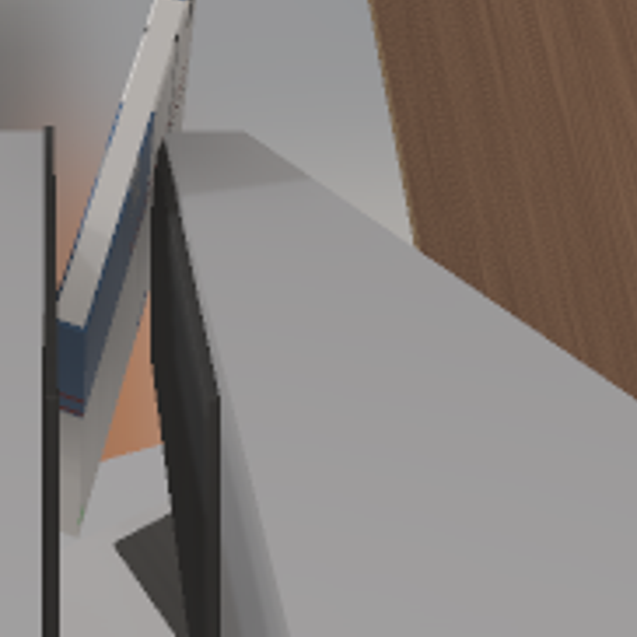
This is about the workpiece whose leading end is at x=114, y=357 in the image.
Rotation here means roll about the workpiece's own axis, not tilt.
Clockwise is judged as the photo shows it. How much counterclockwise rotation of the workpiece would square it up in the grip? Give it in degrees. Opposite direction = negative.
18
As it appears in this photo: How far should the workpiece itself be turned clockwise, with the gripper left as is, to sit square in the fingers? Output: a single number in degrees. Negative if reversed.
-18
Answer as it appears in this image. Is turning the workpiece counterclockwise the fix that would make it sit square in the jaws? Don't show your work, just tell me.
Yes
